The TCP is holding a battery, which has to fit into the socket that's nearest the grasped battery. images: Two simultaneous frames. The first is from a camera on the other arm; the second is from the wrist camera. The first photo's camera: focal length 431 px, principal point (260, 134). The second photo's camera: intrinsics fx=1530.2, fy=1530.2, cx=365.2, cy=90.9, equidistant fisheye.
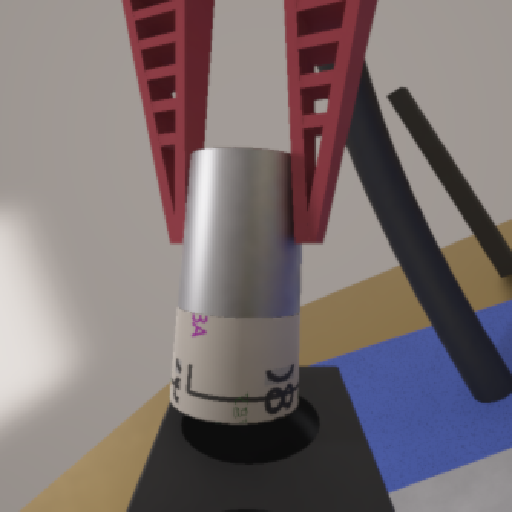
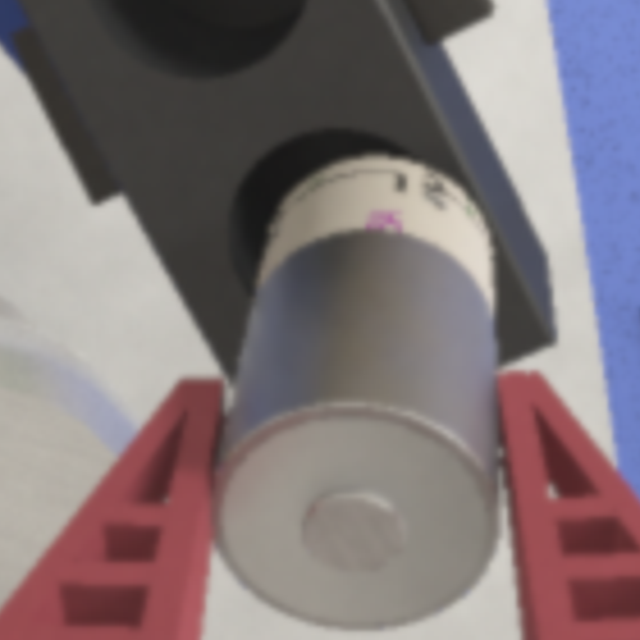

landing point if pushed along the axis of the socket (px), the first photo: (234, 408)
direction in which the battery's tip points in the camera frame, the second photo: [0.05, -0.38, 0.92]
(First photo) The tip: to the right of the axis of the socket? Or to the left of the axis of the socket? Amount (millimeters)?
left, 3.3 mm
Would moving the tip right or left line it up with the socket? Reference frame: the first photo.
right
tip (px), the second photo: (379, 258)
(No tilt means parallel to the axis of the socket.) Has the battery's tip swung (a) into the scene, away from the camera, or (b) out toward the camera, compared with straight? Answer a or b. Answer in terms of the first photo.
b
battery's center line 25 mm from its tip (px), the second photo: (368, 374)
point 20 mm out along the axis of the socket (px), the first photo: (251, 312)
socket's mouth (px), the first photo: (250, 418)
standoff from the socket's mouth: 1.9 mm
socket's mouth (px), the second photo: (340, 238)
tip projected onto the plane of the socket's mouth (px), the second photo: (380, 252)
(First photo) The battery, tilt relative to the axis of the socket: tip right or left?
left
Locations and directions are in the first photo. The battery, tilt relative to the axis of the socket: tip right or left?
left
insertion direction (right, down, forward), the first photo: [0.00, 1.00, -0.09]
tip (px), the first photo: (234, 398)
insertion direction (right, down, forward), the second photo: [0.07, -0.23, 0.97]
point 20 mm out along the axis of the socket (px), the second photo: (322, 300)
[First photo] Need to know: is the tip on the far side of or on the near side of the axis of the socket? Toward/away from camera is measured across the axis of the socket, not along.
far side
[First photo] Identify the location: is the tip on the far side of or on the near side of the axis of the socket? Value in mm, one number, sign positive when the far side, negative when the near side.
+3.8
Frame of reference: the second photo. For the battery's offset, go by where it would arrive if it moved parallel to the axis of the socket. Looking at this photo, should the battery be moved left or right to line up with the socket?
It should be moved left.
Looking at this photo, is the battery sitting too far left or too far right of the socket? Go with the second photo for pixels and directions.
It's sitting too far right.
